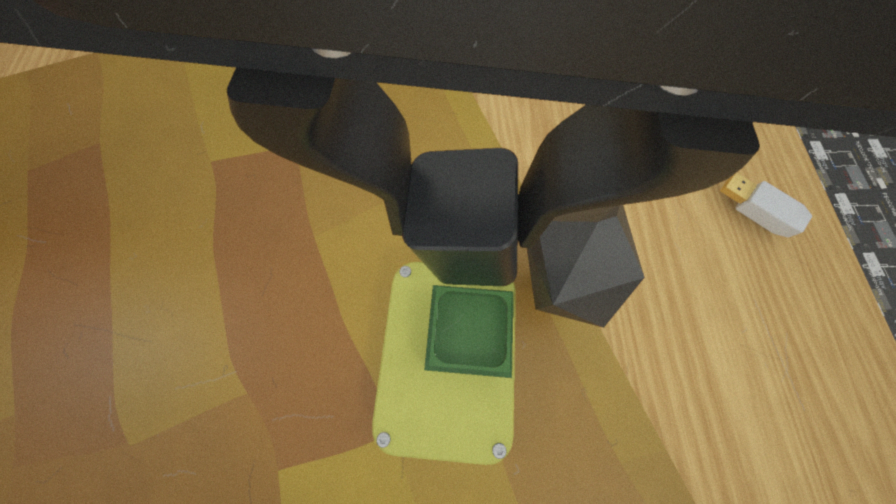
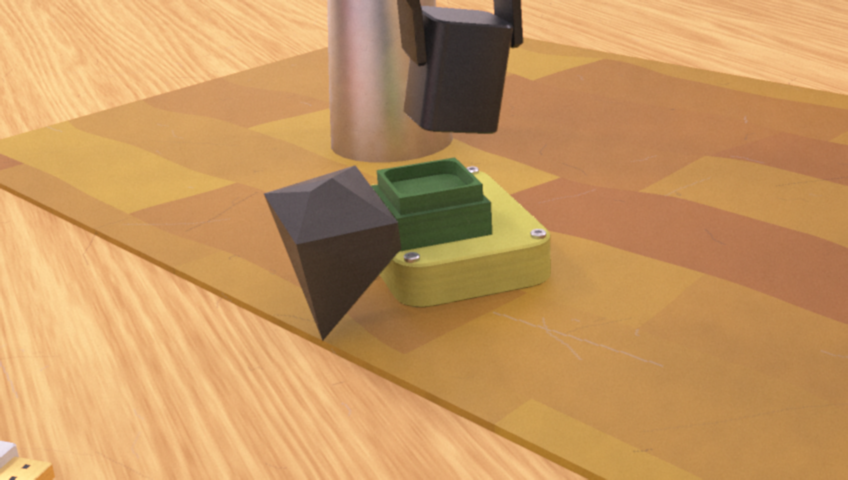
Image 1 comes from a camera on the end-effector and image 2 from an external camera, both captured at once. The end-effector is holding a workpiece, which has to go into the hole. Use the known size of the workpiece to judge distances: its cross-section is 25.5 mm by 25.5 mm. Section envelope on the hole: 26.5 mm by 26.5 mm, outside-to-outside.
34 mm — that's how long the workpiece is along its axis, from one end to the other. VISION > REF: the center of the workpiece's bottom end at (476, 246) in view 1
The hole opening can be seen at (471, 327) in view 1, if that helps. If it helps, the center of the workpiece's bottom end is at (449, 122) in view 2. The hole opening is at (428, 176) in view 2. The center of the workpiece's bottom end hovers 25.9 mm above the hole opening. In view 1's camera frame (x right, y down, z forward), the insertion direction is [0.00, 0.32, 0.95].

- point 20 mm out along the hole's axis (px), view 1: (475, 321)
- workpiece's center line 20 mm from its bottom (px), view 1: (468, 221)
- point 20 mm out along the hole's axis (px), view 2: (424, 120)
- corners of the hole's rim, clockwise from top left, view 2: (380, 170), (452, 158), (478, 183), (402, 196)
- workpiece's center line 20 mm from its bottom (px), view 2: (458, 59)
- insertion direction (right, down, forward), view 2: [0.06, 0.91, 0.40]
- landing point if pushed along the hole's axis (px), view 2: (453, 198)
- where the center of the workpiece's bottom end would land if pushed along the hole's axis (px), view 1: (471, 269)
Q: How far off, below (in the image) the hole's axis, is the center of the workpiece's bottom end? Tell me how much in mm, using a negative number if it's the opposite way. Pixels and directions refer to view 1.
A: -22.7
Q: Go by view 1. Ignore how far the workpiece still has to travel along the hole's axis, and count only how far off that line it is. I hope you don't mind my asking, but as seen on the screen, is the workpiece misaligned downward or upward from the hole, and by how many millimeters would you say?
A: Upward, 22.7 mm
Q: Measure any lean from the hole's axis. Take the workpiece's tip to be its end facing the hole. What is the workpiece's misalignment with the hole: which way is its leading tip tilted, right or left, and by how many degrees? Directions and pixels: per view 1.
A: Right, 11 degrees
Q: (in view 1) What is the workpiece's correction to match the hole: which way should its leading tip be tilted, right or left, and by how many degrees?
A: Left, 11 degrees
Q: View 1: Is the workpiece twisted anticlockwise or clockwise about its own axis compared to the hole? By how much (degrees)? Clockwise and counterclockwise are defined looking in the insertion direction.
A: 0 deg
